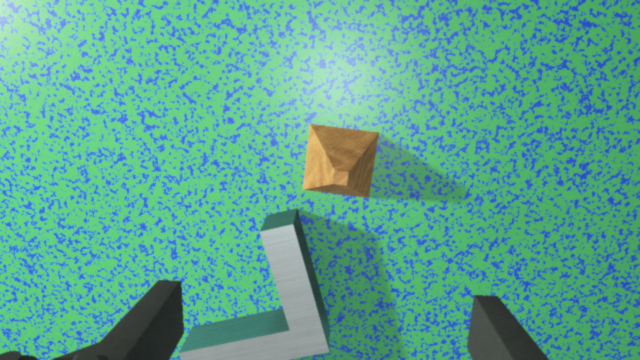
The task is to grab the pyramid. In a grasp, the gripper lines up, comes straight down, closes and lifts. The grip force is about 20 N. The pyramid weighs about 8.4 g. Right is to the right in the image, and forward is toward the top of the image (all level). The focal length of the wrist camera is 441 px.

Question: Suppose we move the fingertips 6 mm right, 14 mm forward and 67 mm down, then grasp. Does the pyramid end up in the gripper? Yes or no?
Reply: No

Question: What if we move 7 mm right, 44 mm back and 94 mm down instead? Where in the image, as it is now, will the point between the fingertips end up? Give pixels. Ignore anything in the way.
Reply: (343, 287)

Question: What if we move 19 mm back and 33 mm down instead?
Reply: (327, 309)

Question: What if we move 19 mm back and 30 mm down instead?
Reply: (327, 316)
